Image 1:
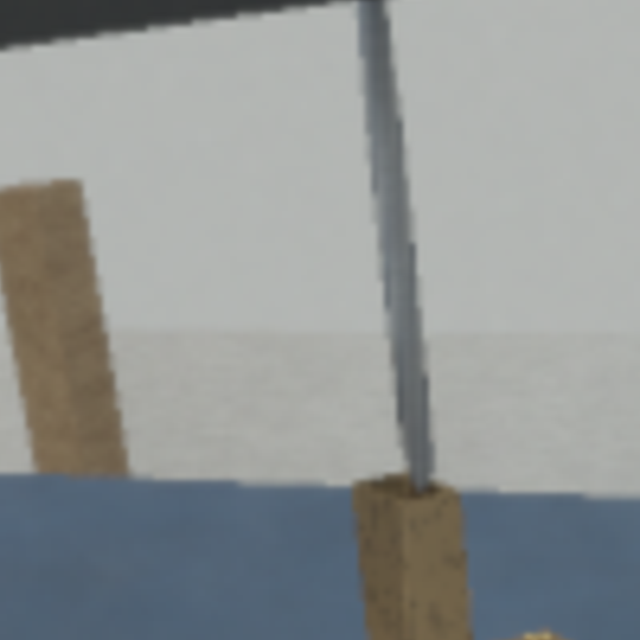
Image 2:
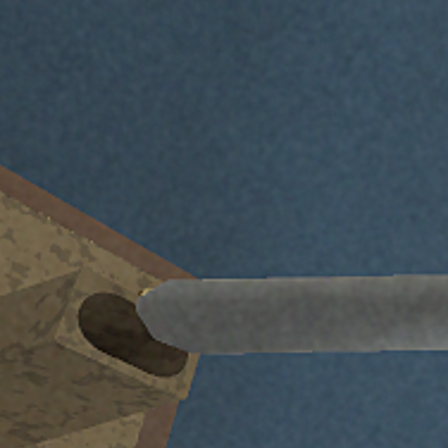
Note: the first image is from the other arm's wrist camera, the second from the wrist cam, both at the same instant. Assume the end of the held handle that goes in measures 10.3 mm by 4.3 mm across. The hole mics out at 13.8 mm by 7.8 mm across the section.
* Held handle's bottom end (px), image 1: (420, 477)
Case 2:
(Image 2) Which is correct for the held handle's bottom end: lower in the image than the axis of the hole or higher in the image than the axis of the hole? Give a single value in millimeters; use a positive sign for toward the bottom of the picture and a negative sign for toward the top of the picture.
-1.4
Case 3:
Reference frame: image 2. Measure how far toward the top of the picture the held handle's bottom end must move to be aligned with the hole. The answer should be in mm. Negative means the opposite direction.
-1.4
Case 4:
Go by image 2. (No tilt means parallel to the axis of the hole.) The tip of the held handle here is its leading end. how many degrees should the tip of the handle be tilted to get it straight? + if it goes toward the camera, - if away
-4°
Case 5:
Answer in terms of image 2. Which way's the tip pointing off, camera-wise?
Toward the camera.
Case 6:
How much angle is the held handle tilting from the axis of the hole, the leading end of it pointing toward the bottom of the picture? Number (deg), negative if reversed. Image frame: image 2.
-16
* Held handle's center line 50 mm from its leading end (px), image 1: (384, 130)
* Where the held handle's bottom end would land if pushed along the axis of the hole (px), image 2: (144, 320)
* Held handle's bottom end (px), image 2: (151, 318)
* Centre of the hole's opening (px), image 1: (404, 486)
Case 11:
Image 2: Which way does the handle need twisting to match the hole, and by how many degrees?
Counterclockwise, 21°
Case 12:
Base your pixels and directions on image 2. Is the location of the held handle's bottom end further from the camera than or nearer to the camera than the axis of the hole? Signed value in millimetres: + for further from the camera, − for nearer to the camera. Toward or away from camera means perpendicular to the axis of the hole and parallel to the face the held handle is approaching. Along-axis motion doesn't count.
+2.0
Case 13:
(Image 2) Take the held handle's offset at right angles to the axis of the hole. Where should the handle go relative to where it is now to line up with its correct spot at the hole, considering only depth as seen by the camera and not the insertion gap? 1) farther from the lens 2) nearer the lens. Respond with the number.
2
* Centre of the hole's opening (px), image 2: (135, 335)
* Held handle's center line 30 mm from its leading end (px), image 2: (393, 313)
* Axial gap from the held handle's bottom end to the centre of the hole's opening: 1.0 mm
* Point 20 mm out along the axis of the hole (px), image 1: (392, 346)
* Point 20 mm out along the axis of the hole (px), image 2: (275, 291)
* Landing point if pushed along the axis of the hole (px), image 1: (421, 484)
